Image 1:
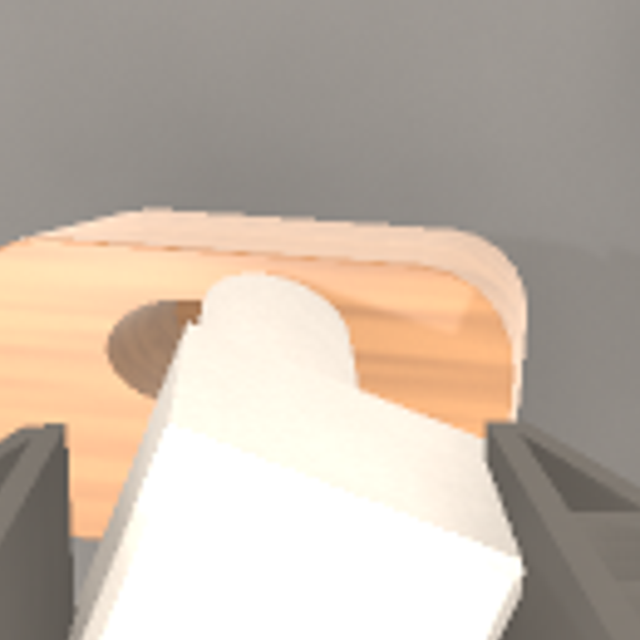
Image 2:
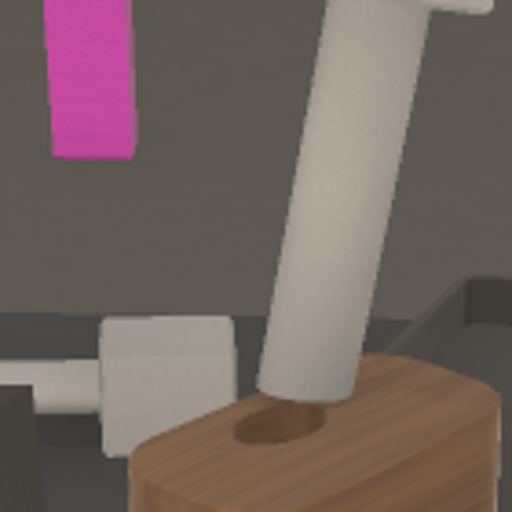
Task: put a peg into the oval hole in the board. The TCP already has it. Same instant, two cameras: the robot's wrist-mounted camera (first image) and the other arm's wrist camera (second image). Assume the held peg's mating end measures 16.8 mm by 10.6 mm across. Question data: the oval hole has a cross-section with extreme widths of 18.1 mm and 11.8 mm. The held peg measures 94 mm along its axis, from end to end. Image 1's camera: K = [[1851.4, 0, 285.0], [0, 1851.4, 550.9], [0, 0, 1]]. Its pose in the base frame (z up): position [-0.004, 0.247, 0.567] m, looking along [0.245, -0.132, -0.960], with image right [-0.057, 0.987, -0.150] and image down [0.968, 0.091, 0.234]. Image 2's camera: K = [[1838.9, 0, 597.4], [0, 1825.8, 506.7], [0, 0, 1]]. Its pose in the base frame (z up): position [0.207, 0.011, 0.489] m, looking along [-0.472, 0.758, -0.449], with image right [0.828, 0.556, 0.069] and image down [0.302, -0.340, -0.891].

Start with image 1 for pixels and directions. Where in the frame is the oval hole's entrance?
(186, 353)

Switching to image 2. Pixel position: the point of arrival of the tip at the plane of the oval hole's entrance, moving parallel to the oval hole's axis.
(305, 398)

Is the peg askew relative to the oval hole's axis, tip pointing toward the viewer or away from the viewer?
toward

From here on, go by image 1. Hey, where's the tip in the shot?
(276, 326)

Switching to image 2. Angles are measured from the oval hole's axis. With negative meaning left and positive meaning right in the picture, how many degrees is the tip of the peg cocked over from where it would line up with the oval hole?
-10°

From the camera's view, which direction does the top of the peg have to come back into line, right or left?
Left

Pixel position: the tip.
(305, 389)

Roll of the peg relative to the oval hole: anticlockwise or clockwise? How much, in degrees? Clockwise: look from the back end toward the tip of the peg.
19° clockwise

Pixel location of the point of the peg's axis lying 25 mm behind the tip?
(333, 243)

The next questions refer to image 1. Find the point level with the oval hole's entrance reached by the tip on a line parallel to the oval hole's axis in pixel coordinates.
(278, 324)

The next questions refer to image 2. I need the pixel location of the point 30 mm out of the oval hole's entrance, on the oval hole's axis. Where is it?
(278, 243)

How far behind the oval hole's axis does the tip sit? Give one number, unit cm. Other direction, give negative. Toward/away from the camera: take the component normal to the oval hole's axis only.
+1.0

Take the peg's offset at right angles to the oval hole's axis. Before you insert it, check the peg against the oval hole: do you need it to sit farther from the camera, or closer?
Closer

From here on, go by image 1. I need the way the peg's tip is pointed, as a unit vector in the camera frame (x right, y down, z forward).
[-0.01, -0.34, 0.94]

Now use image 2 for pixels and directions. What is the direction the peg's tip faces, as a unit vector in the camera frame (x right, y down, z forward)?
[-0.24, 0.90, 0.36]

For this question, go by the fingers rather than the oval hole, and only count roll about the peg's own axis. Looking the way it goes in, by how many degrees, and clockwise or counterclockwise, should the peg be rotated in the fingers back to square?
It should be rotated 23° counterclockwise back to square.

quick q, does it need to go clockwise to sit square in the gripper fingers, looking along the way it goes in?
no

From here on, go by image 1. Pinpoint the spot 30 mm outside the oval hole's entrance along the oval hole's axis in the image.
(122, 394)

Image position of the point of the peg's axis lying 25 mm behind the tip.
(276, 385)

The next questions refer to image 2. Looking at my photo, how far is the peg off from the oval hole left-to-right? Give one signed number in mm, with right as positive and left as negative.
+4 mm

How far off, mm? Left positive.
-4 mm

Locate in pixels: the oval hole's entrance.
(280, 424)

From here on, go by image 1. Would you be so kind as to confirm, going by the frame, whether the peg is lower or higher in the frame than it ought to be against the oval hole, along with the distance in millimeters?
Higher, 3 mm

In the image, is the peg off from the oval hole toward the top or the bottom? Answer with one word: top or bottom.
top

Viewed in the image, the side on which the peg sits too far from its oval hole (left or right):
Right

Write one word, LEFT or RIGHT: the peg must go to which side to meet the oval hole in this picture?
LEFT
